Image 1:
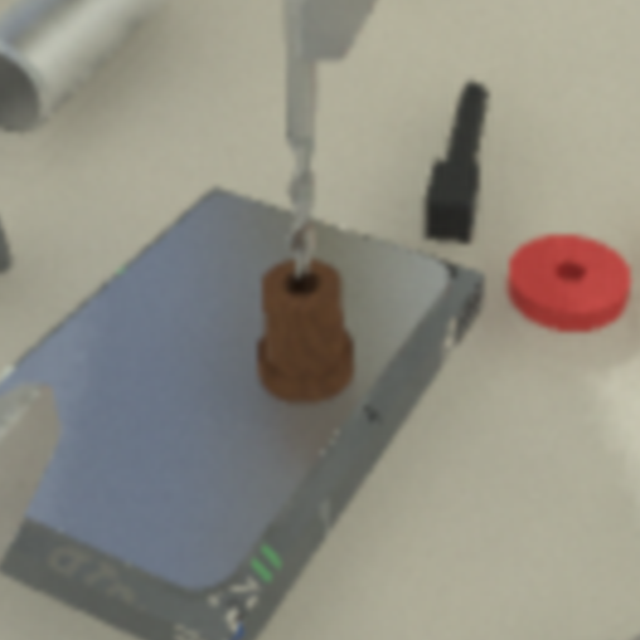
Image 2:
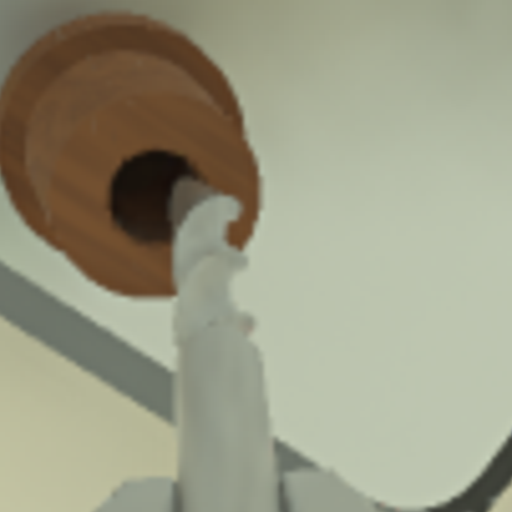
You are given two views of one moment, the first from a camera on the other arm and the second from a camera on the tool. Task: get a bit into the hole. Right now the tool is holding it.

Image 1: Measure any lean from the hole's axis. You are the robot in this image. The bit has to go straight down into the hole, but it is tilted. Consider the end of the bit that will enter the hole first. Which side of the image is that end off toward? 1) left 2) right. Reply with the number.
1

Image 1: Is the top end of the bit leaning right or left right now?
Right

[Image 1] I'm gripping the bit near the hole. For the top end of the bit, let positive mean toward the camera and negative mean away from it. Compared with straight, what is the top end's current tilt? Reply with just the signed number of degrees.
9

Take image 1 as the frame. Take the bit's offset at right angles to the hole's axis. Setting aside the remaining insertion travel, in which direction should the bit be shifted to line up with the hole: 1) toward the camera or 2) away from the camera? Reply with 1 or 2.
1
